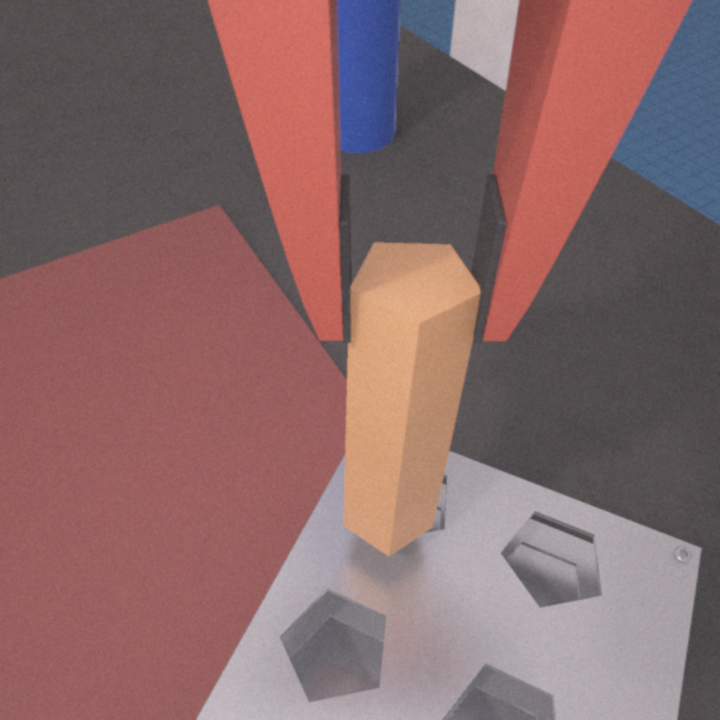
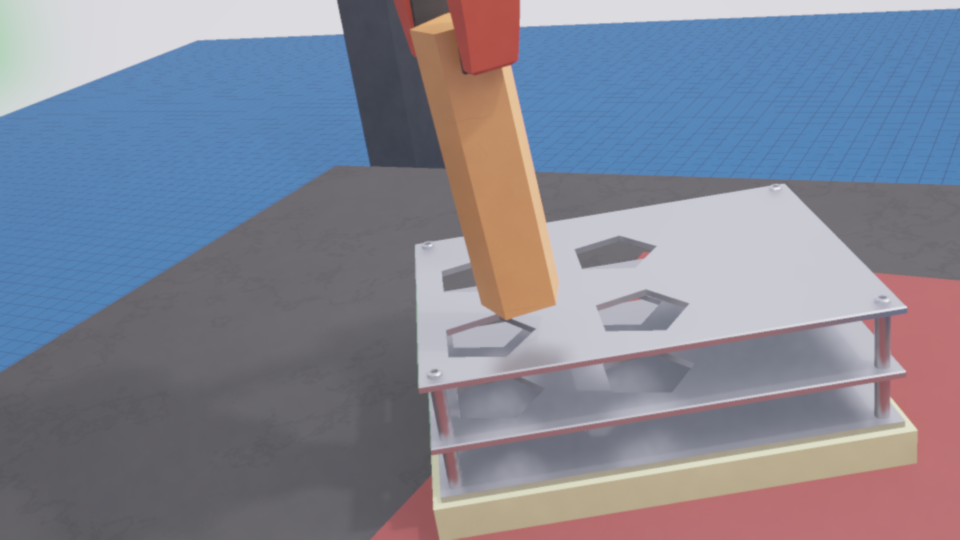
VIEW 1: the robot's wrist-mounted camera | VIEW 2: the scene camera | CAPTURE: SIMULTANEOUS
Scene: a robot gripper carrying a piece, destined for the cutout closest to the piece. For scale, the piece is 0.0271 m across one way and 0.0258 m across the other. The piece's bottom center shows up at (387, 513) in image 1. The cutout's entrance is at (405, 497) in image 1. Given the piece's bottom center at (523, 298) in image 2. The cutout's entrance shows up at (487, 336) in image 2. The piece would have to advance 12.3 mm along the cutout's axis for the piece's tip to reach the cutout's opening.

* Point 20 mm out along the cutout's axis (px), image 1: (408, 466)
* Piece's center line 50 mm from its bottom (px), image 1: (399, 409)
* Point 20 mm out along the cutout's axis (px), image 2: (478, 282)
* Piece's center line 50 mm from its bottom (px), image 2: (488, 156)
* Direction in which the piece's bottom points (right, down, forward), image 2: [0.23, 0.89, 0.40]
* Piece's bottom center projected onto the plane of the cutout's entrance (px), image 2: (528, 331)
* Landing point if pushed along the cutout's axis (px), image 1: (386, 531)
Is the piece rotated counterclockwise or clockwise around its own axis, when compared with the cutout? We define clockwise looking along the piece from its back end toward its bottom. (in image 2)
Counterclockwise
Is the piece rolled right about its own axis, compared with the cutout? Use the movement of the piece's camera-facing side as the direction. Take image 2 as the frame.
Yes
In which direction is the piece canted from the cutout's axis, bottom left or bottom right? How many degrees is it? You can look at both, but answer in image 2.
Right, 5°
